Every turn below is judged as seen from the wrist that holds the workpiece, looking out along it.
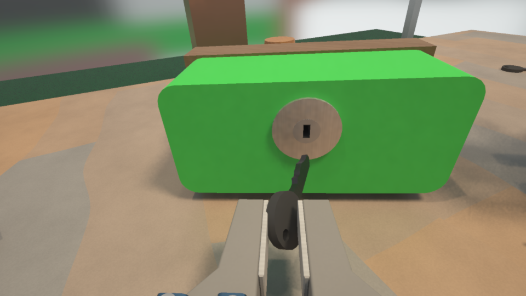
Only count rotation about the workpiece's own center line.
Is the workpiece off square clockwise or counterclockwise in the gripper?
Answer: Counterclockwise
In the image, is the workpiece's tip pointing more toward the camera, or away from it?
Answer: Away
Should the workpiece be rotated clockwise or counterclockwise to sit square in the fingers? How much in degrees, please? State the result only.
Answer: Clockwise, 28.9°
